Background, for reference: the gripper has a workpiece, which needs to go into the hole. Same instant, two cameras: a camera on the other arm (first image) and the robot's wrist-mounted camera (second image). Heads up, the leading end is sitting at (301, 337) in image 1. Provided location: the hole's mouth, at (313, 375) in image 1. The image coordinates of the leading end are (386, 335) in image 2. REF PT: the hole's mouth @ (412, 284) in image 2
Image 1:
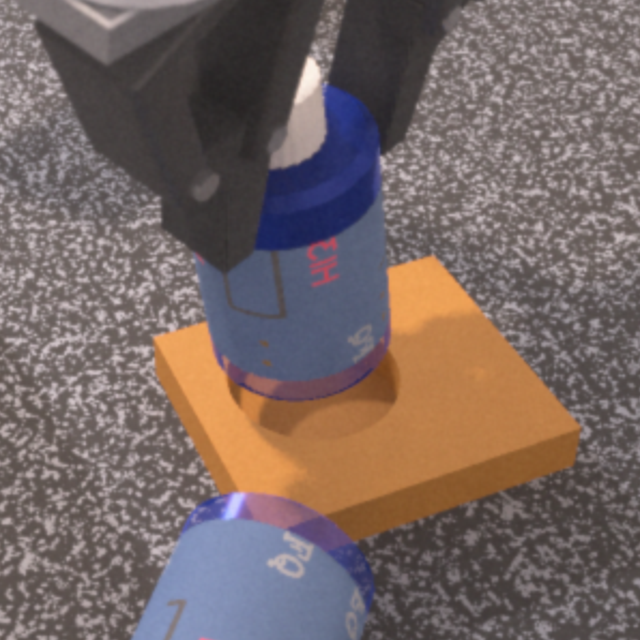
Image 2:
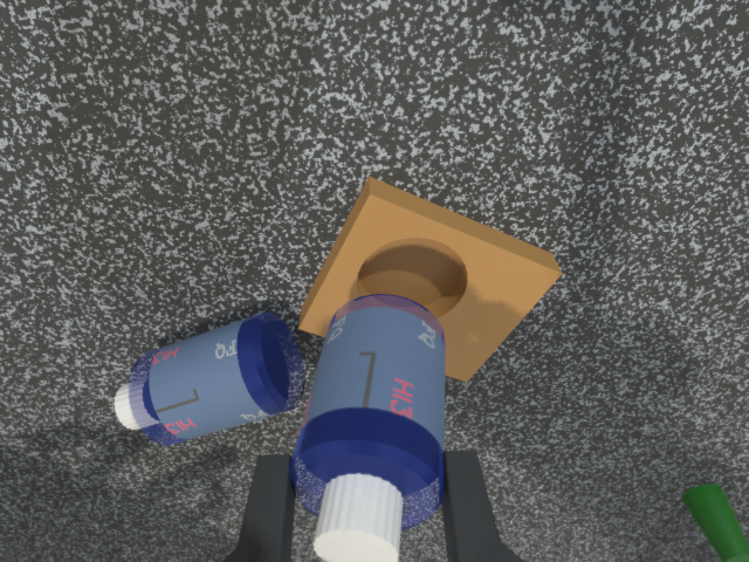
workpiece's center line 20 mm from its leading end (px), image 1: (291, 265)
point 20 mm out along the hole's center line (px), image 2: (417, 326)
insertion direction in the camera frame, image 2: [-0.03, -0.62, 0.78]
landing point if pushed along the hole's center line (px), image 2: (383, 293)
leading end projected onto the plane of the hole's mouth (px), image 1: (299, 407)

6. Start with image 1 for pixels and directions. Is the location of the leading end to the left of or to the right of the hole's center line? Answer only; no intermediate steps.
left

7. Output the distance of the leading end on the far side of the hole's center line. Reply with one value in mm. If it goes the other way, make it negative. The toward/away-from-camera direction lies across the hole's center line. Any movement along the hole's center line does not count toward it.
-9.5

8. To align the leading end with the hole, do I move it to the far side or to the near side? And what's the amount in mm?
9.5 mm to the far side

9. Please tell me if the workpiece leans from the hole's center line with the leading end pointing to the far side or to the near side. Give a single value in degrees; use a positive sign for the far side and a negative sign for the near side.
6

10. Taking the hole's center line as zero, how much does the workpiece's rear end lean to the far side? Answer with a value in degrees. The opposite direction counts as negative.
-6

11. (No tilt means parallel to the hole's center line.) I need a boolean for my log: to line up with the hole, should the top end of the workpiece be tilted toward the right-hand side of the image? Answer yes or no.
yes

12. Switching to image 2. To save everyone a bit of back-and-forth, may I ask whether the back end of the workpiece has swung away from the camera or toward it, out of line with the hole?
Toward

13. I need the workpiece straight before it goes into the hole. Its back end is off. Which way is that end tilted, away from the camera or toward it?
Toward the camera.
